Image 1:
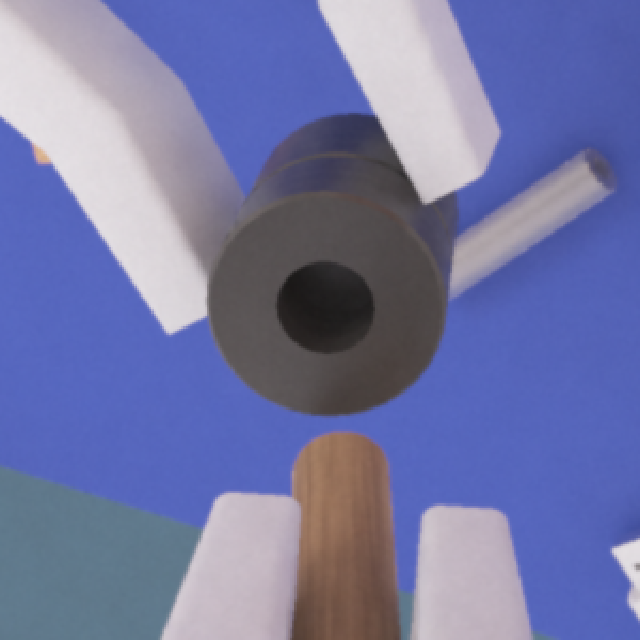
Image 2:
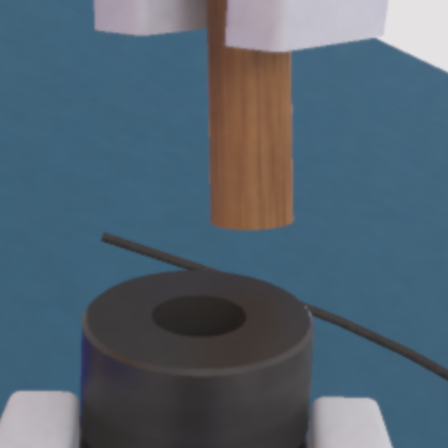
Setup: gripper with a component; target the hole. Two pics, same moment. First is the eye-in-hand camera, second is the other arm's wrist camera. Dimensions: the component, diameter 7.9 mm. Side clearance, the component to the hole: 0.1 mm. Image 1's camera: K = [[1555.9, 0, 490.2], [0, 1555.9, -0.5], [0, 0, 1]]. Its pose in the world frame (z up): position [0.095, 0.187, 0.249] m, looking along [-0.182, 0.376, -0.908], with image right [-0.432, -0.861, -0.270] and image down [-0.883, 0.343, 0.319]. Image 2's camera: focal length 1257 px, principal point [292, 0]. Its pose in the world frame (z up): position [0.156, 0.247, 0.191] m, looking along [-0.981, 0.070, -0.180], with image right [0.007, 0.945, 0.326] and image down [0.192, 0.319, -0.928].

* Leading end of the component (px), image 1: [341, 473]
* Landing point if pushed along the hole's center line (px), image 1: [347, 447]
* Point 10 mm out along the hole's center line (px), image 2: [203, 205]
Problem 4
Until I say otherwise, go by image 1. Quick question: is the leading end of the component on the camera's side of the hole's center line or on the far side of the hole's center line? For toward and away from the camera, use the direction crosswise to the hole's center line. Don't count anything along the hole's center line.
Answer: Far side
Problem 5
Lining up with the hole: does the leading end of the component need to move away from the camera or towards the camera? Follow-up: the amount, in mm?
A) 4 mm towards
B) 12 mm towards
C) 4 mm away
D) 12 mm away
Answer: B
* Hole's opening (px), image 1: [325, 307]
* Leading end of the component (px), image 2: [252, 220]
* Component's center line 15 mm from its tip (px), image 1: [344, 597]
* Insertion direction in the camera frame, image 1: [0.02, -0.21, 0.98]
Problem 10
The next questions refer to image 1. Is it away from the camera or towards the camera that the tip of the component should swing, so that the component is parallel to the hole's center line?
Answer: Away
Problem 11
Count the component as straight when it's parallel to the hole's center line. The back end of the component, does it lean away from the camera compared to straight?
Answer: Yes
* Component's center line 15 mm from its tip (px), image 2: [249, 63]
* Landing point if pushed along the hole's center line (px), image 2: [249, 262]
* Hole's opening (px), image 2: [199, 315]
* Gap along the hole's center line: 4 mm
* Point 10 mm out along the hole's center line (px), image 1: [309, 361]
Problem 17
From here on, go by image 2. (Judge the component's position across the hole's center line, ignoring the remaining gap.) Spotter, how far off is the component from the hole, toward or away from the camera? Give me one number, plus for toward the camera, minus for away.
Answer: -12 mm
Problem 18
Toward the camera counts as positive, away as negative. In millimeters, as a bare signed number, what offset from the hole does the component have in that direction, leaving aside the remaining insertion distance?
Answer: -12
